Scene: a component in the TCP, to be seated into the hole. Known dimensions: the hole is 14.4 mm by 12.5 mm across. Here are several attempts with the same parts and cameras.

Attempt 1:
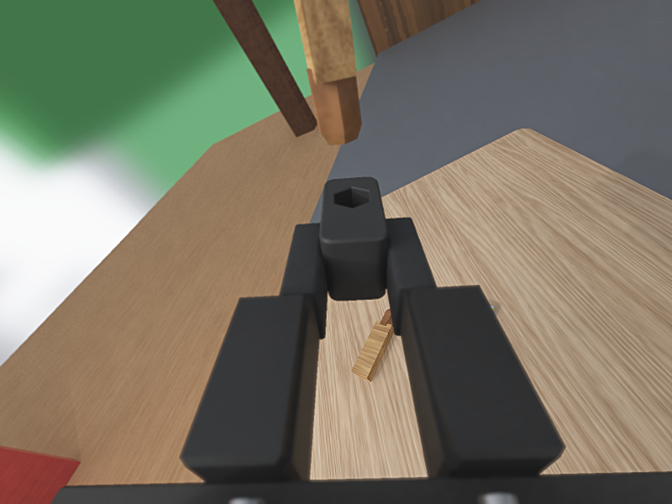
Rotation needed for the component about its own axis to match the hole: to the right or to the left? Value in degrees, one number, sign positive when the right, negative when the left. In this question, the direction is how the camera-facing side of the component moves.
-11

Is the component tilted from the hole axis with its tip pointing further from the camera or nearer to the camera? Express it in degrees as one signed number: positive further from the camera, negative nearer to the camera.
-5

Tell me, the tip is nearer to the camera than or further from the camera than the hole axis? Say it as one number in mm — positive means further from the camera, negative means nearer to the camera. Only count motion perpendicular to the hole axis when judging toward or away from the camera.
-2.2

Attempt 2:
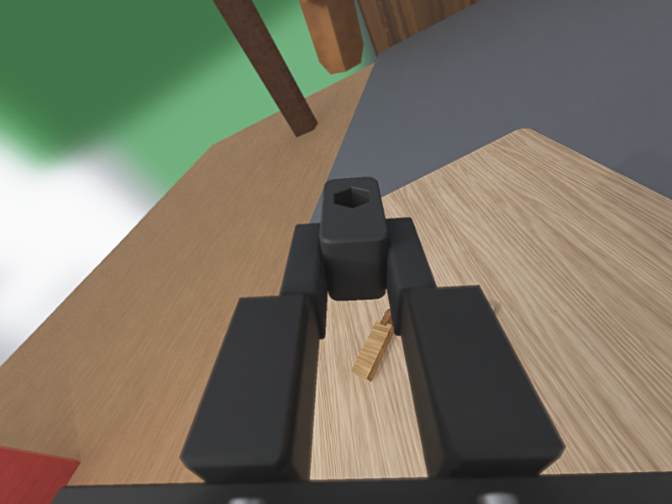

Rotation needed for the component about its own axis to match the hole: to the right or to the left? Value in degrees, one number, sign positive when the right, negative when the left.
0

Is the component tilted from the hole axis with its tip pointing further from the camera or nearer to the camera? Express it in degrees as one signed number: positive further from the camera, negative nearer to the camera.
8

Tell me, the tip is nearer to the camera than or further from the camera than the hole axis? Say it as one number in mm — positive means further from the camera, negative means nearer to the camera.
2.0

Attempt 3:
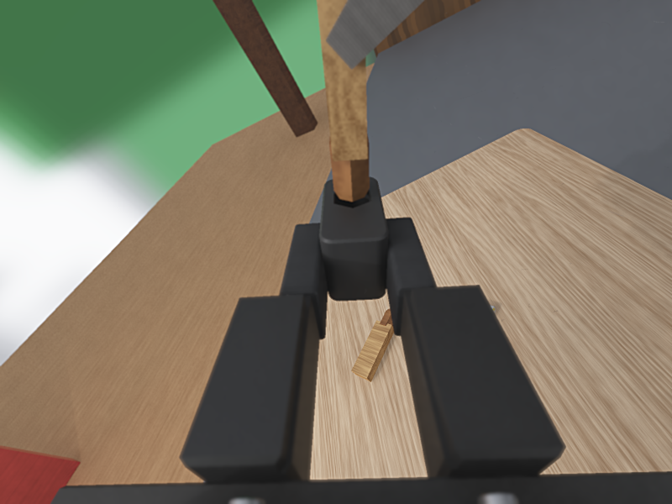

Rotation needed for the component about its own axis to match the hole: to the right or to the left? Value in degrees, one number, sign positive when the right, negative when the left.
0

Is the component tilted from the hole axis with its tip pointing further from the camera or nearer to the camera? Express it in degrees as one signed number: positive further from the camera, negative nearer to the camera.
0

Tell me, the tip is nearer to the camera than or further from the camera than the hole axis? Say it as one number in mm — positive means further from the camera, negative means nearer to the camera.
0.0

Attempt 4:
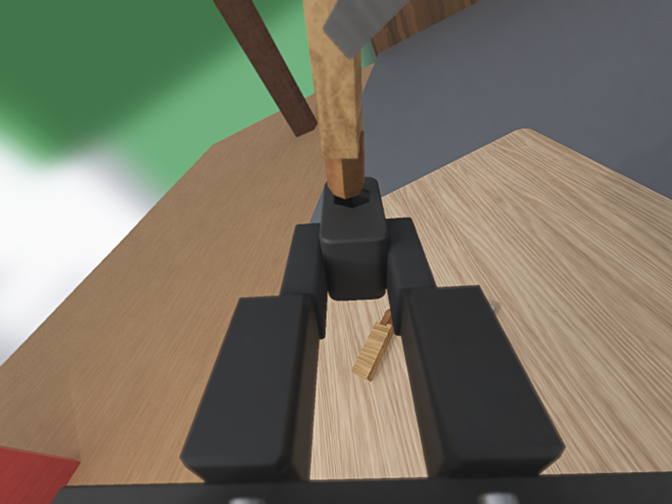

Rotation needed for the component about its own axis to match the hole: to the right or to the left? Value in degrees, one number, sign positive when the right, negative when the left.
9

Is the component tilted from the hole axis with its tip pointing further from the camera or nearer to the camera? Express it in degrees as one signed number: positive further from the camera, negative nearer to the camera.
2

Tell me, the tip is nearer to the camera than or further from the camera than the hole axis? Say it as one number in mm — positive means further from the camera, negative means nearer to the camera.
0.2

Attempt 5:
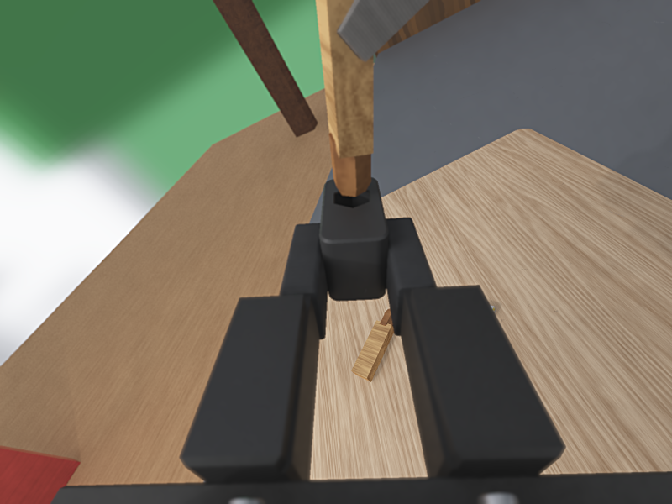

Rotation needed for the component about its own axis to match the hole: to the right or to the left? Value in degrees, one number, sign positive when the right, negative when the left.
-11

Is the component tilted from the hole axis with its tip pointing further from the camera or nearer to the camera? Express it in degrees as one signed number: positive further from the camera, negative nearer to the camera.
2

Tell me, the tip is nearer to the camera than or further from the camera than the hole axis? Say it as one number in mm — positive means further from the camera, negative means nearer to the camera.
1.8

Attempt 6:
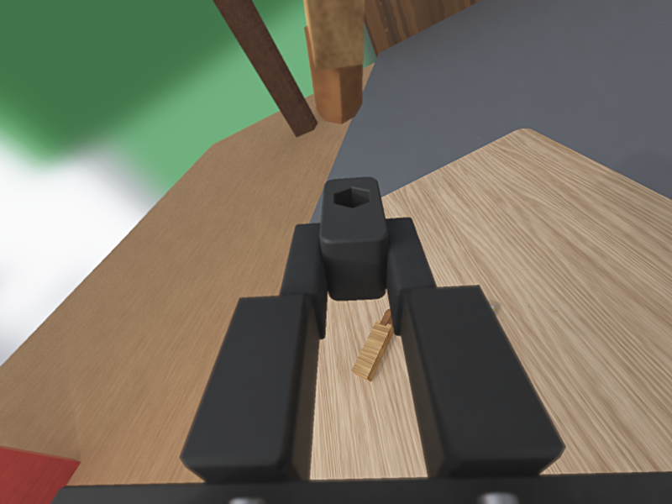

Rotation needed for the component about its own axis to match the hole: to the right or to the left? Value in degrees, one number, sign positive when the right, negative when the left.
-7

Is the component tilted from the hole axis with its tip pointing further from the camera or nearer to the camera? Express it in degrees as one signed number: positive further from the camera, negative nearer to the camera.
19

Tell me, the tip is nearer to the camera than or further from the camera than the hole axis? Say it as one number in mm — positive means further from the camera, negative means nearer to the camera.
-5.1

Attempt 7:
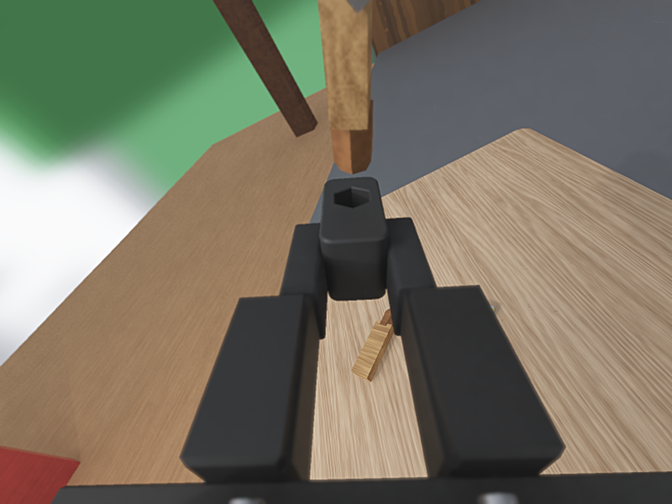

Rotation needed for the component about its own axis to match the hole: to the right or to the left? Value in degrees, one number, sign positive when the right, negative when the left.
8

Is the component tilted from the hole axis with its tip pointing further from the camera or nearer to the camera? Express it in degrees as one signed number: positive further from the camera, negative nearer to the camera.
6

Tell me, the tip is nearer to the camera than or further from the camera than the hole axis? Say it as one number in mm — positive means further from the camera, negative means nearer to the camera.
1.2

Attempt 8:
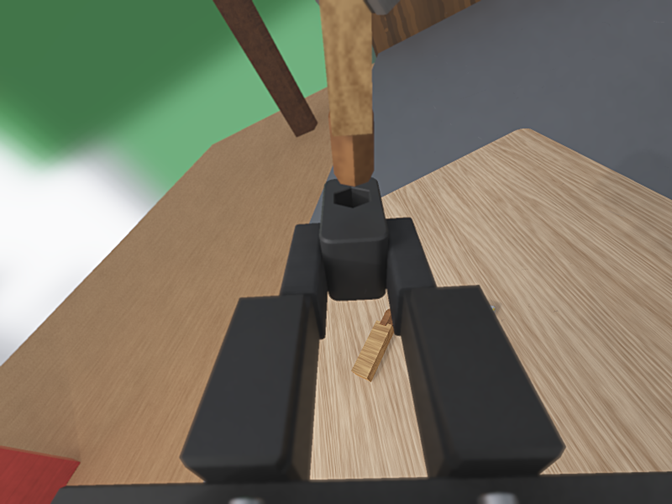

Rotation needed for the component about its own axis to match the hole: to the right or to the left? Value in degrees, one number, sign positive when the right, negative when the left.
0

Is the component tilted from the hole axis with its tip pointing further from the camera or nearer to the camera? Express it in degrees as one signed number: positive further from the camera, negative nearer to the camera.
-1

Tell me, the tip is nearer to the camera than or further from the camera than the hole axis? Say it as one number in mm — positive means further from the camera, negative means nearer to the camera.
-6.8
